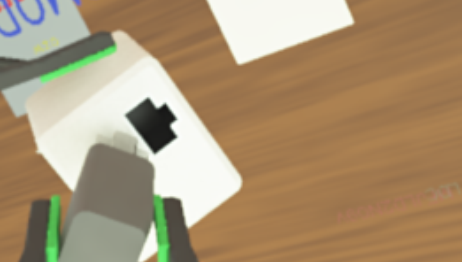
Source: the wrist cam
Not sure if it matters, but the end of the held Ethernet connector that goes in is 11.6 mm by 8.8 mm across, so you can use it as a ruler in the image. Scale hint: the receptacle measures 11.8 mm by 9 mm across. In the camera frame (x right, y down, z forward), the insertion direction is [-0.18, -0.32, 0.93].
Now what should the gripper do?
Tilt the held Ethernet connector's tail end 13.6° to the right and 2.3° toward the top of the picture, pivoting on its tip. Twist it 35.0° clockwise, as seen from its tail end. Move the held Ethernet connector 7.5 mm to the right and 5.8 mm toward the top of the picture. Then guide it straight in.
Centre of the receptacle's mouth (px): [151, 126]
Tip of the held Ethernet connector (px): [118, 156]
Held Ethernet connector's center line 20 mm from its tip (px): [112, 191]
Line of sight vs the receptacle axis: 19.7°
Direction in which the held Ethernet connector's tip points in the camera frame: [0.05, -0.36, 0.93]
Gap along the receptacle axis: 1.7 mm
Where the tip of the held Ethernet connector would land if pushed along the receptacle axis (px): [117, 153]
